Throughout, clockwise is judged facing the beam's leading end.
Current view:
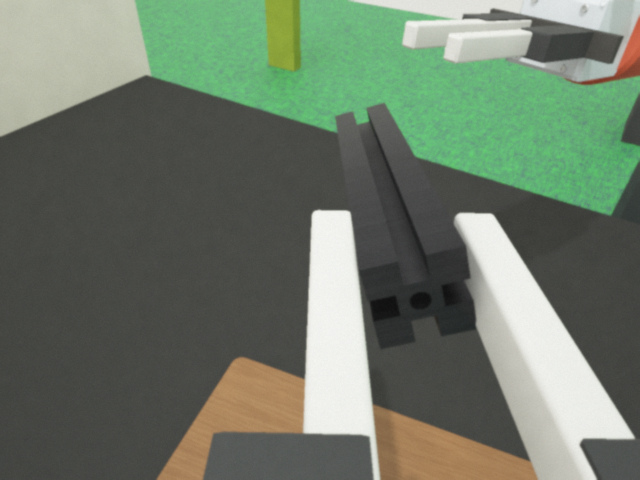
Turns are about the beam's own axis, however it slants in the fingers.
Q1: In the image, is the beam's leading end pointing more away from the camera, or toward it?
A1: Away
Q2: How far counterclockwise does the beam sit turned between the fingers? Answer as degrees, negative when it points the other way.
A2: -16
